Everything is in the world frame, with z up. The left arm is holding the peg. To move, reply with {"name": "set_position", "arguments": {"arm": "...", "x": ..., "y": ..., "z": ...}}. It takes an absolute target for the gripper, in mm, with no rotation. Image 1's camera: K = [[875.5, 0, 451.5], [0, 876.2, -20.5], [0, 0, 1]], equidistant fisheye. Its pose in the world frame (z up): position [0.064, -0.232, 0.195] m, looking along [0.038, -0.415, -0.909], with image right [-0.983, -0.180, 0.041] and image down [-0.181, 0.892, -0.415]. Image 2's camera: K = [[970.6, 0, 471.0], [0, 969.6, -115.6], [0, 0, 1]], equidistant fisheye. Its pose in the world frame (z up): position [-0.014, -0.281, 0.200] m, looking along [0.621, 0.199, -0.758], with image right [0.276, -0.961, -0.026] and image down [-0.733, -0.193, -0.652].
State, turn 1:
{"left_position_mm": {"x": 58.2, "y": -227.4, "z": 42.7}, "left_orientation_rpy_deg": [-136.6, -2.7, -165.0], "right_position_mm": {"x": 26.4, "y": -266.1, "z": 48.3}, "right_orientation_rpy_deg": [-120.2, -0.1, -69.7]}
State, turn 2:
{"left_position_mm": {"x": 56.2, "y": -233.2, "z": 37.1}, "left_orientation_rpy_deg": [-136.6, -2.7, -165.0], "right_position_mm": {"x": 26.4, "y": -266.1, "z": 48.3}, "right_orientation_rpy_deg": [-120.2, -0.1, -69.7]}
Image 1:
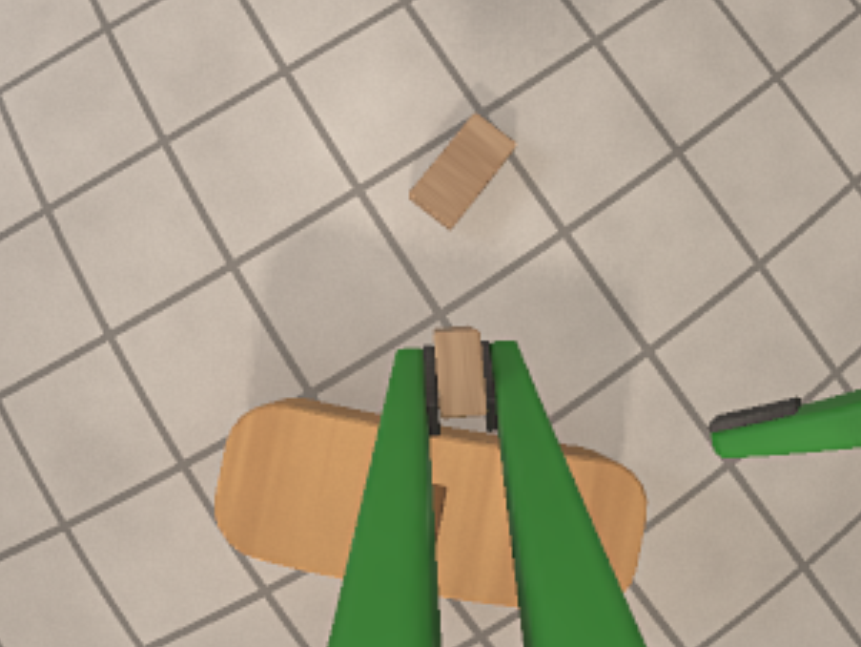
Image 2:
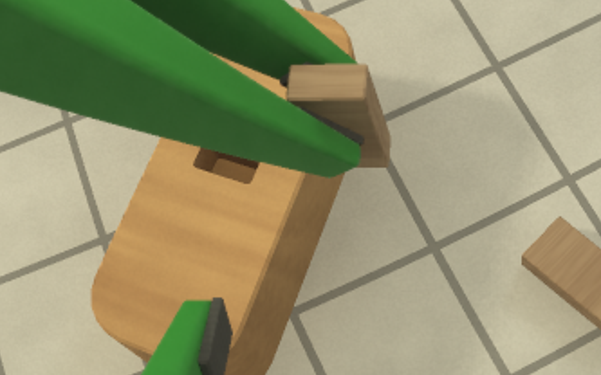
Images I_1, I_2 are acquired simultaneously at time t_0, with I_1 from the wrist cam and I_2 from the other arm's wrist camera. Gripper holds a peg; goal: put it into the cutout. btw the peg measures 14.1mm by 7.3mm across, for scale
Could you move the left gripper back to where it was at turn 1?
{"name": "set_position", "arguments": {"arm": "left", "x": 58.2, "y": -227.4, "z": 42.7}}

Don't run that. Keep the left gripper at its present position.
{"name": "set_position", "arguments": {"arm": "left", "x": 56.2, "y": -233.2, "z": 37.1}}
